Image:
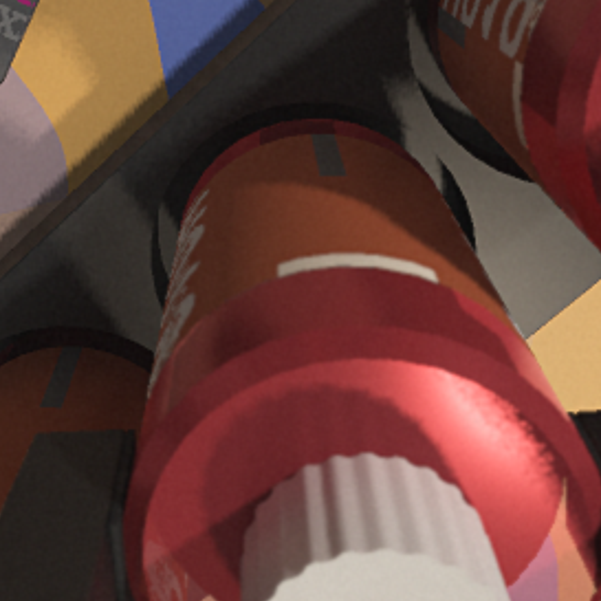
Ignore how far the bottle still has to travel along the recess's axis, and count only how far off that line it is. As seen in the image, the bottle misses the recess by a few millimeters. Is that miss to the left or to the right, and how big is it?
To the right, 1 mm

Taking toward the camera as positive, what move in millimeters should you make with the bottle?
-3 mm

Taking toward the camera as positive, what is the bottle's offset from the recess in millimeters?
3 mm
